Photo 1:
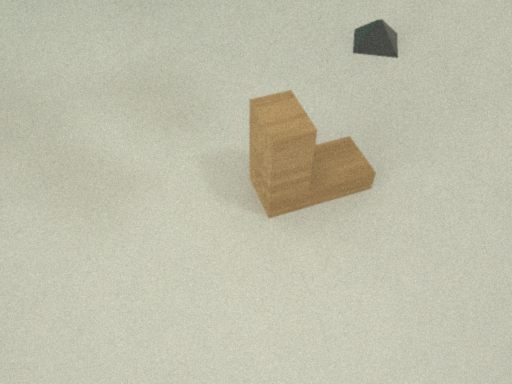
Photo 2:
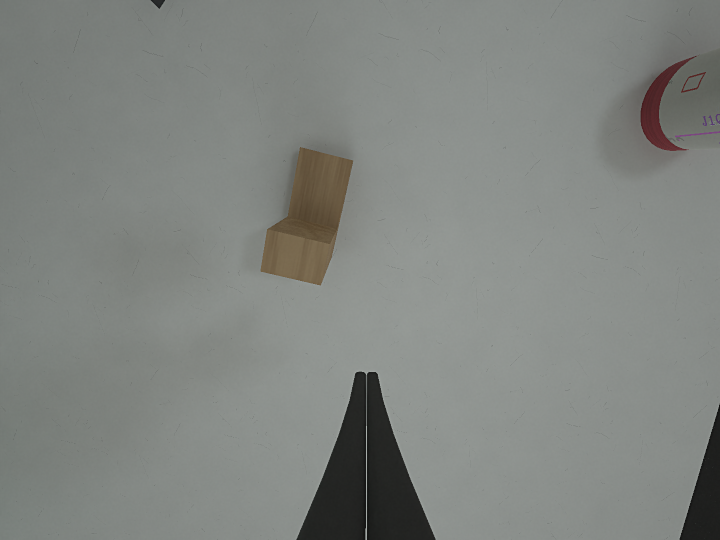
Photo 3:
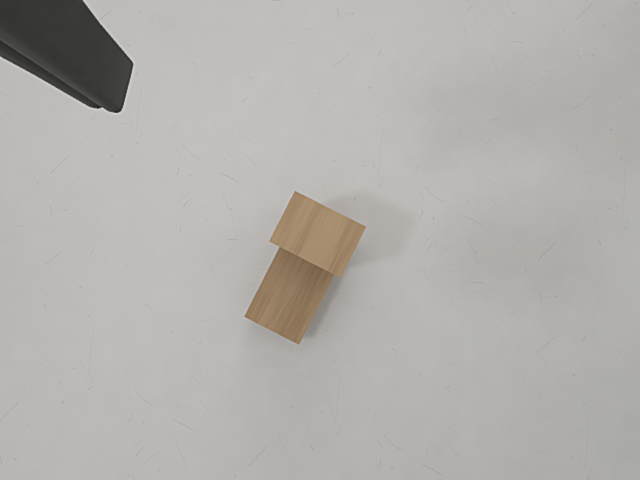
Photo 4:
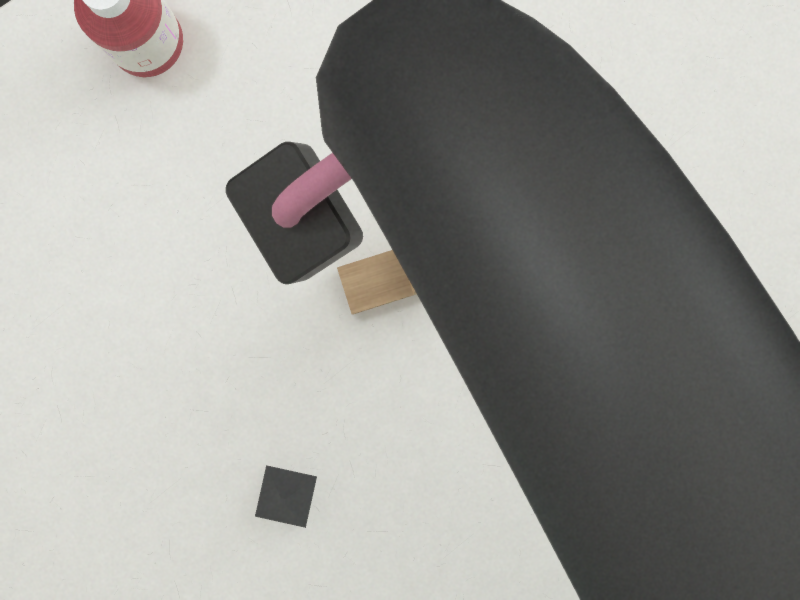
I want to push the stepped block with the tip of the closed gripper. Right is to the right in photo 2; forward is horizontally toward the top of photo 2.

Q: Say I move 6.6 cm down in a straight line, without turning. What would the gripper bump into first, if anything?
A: Nothing
